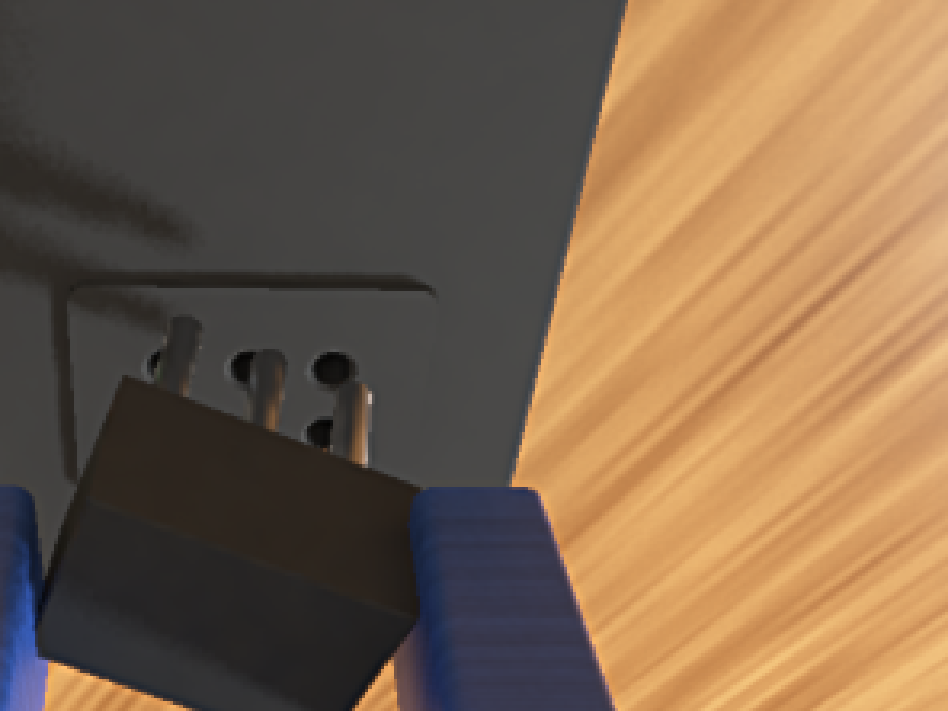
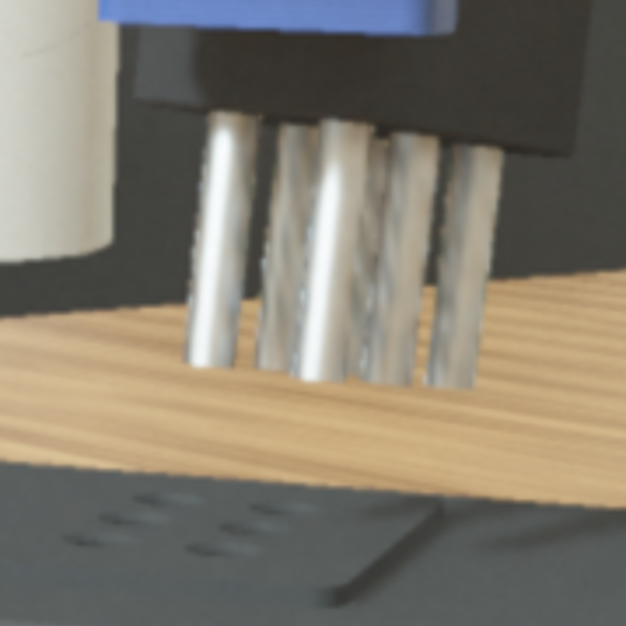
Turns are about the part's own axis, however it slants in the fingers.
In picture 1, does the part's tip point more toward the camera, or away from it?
Away
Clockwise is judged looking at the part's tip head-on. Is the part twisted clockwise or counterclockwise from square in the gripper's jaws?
Counterclockwise
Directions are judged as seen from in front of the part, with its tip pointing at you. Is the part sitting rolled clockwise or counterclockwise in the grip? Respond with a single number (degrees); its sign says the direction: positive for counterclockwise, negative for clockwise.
21
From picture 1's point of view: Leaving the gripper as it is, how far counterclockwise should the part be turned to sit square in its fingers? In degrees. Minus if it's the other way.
21
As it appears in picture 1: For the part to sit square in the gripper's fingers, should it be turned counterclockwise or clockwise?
Counterclockwise
